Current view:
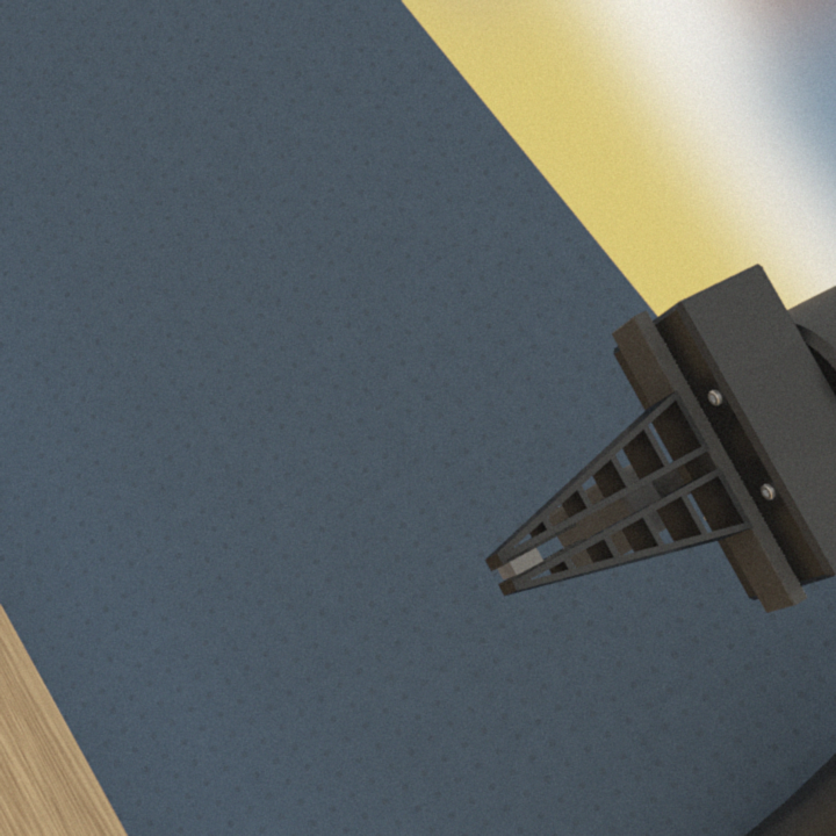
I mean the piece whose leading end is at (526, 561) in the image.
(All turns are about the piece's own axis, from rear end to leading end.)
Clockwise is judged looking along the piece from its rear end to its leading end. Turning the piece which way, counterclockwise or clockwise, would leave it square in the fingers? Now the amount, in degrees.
0.0°
